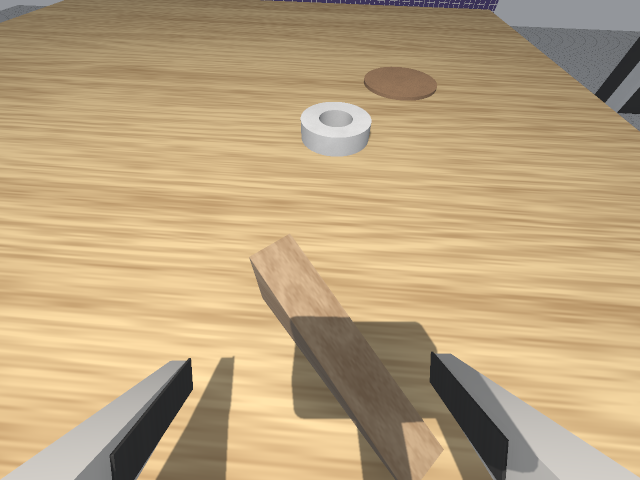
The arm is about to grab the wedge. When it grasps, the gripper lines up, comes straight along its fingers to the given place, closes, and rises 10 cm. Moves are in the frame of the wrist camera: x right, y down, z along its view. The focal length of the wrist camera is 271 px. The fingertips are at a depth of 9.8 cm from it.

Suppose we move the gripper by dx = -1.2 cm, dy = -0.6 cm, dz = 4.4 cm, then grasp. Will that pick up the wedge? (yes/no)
yes

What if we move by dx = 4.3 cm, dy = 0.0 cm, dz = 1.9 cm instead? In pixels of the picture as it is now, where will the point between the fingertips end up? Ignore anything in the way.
[412, 349]

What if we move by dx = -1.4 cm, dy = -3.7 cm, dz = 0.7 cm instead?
[276, 264]

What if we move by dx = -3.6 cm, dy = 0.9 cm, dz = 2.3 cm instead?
[234, 364]

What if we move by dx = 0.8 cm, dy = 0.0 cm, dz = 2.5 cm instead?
[331, 343]

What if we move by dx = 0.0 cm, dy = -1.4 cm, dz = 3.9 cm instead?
[314, 304]

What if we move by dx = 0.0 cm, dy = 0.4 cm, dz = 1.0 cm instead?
[313, 368]

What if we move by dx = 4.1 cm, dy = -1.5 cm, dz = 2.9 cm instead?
[401, 308]
